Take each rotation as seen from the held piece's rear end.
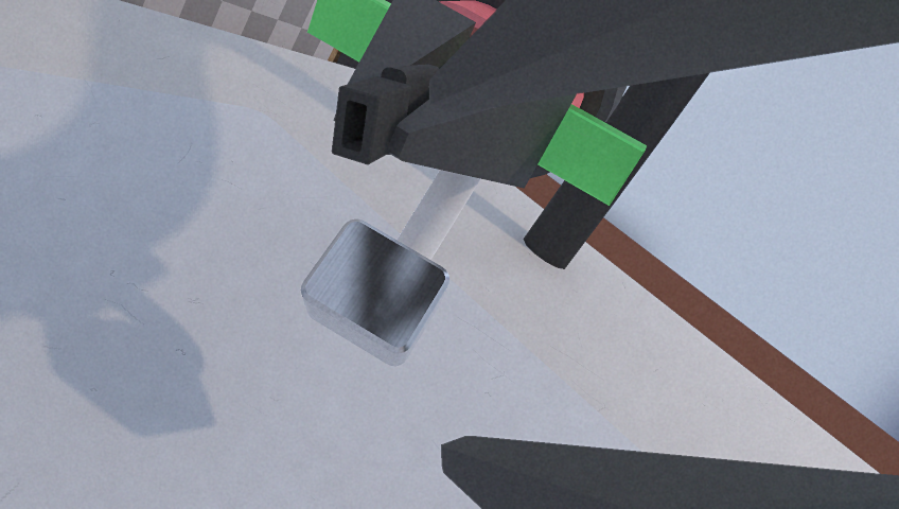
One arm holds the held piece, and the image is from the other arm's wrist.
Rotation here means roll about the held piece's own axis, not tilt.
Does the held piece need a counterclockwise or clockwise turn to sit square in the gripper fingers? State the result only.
Counterclockwise
